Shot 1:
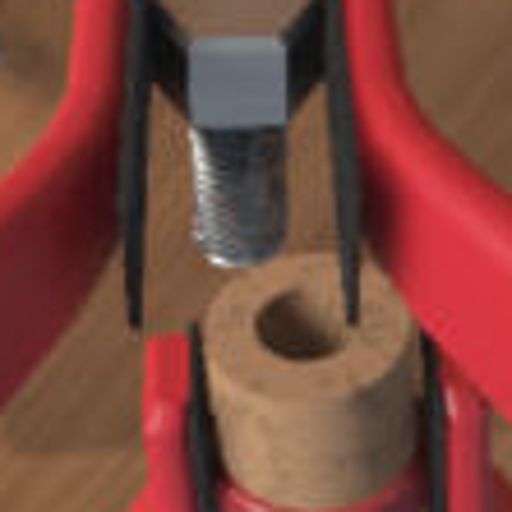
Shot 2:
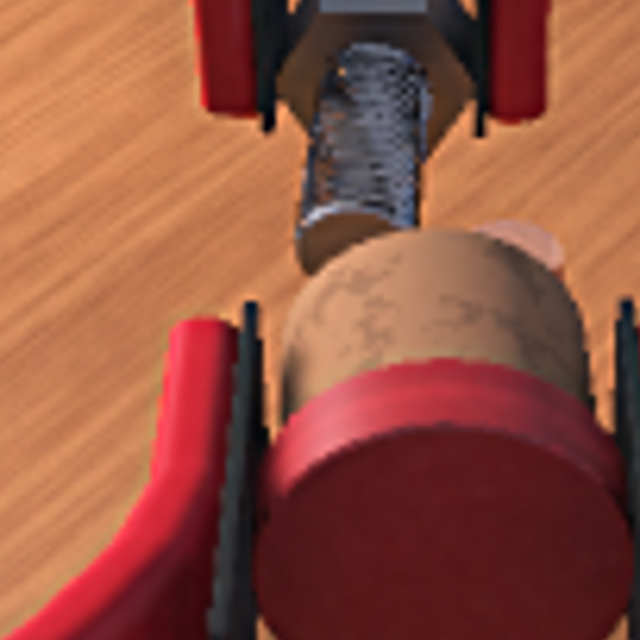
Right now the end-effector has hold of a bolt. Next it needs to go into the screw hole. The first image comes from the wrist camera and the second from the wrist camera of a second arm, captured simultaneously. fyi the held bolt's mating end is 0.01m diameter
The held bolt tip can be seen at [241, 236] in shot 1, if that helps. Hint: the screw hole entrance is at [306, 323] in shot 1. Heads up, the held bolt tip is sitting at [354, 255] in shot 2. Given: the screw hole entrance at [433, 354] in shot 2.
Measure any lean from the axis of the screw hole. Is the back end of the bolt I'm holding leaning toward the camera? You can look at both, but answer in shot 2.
Yes.
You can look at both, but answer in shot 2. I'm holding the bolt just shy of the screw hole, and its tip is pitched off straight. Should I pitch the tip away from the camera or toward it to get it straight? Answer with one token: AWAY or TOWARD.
TOWARD
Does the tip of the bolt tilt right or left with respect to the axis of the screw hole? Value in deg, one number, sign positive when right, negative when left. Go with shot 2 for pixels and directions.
-5
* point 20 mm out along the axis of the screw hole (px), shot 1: [290, 182]
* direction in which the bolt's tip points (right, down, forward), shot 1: [0.03, 0.81, 0.58]
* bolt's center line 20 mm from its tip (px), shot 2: [372, 106]
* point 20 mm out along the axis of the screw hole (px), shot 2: [426, 204]
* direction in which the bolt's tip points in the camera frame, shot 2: [-0.07, 0.66, -0.75]
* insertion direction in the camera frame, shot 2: [0.01, 0.60, -0.80]
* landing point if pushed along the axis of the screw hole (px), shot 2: [354, 357]
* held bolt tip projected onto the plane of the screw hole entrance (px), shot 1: [253, 327]
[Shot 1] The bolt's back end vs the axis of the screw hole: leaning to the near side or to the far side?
near side
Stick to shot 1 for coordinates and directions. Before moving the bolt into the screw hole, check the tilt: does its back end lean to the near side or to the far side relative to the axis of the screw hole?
near side
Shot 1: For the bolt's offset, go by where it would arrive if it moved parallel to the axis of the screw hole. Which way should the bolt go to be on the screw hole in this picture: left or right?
right
